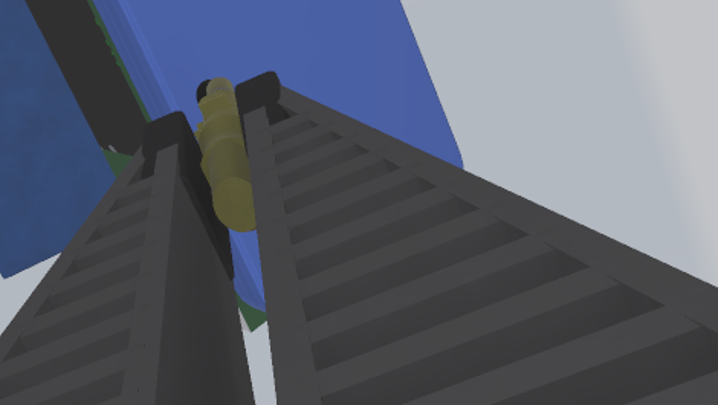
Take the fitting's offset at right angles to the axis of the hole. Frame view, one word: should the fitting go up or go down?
down

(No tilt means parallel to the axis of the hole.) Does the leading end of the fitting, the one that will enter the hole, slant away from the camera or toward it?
away

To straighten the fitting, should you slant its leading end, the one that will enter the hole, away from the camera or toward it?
toward

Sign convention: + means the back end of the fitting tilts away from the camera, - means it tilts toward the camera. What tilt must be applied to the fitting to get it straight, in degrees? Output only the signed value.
+26

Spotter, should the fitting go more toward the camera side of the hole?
No

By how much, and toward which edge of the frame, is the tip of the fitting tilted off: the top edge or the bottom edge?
18° toward the top edge

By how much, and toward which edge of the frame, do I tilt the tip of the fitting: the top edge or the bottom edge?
18° toward the bottom edge
